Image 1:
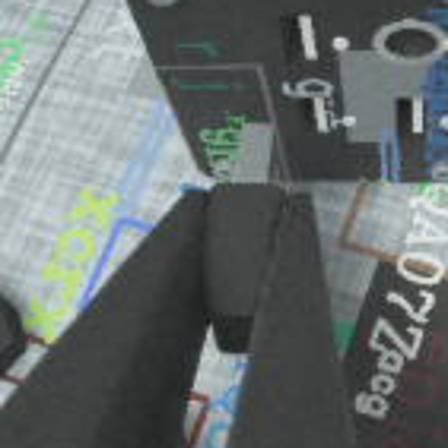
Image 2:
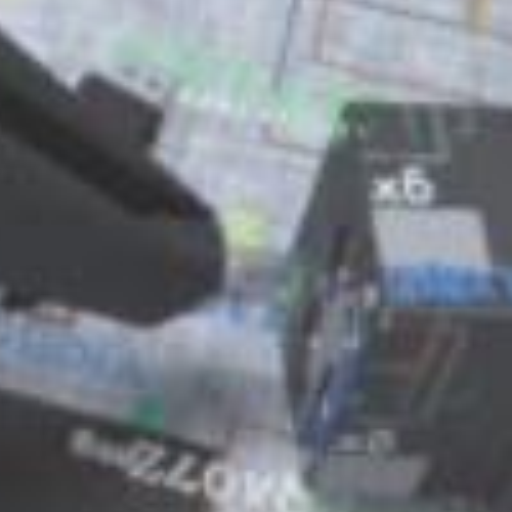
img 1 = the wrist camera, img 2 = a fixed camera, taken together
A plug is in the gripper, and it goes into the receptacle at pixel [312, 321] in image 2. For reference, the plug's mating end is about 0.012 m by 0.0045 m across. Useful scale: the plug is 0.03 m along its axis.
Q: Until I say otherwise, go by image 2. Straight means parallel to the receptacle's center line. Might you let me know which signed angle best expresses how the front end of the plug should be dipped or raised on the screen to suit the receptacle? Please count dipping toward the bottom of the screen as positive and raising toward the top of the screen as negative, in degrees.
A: -5.5°

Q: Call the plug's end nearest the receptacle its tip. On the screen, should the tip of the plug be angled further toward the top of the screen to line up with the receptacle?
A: Yes

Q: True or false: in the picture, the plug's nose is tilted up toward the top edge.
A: False

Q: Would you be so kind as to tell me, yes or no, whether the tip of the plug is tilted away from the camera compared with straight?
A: Yes

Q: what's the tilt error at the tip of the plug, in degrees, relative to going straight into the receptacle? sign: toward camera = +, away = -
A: -7.4°

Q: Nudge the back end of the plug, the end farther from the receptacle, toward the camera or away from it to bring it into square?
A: Away from it

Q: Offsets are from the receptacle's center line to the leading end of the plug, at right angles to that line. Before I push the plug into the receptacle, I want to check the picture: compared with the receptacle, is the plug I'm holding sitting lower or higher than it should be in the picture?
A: higher

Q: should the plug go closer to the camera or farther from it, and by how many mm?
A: closer to the camera, 2.0 mm
